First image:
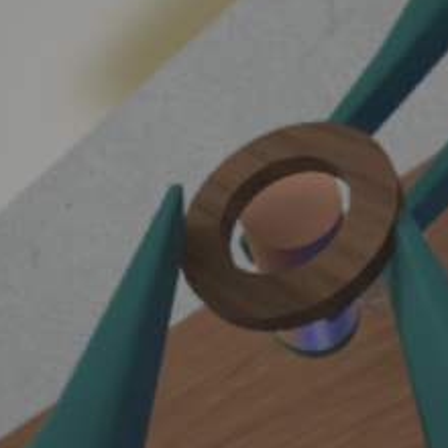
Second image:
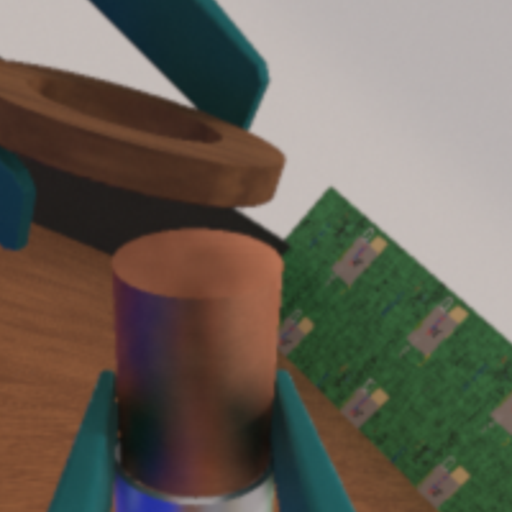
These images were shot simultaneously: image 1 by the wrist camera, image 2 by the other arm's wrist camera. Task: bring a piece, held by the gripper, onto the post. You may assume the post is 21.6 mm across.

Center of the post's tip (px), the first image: [289, 202]
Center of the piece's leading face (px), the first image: [293, 227]
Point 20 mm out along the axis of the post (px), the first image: [275, 144]
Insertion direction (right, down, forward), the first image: [0.13, 0.53, 0.83]
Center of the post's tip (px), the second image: [197, 261]
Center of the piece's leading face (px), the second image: [116, 148]
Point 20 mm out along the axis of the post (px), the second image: [199, 99]
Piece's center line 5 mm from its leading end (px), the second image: [126, 109]
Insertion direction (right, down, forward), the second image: [0.00, 0.84, 0.54]
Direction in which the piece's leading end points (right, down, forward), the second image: [-0.27, 0.86, 0.42]
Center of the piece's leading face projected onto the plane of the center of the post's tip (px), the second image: [119, 236]
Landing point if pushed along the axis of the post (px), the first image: [300, 257]
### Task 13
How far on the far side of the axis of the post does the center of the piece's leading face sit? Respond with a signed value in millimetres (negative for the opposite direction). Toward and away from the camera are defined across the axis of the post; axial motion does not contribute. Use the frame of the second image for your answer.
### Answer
+8.6
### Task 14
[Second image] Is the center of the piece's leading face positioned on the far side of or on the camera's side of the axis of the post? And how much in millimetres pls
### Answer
8.6 mm to the far side
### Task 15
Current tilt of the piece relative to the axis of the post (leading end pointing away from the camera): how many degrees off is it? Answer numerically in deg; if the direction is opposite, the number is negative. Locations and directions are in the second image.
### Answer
-6.2
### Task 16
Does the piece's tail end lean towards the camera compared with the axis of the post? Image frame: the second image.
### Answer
No
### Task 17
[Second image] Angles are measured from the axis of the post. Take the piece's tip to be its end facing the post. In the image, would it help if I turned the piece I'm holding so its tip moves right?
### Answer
Yes
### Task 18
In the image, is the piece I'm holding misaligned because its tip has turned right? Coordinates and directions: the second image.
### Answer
No
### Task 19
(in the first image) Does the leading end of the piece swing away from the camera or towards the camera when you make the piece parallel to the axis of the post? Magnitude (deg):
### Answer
8.8° away
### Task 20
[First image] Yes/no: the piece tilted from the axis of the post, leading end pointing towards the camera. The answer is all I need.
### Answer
Yes
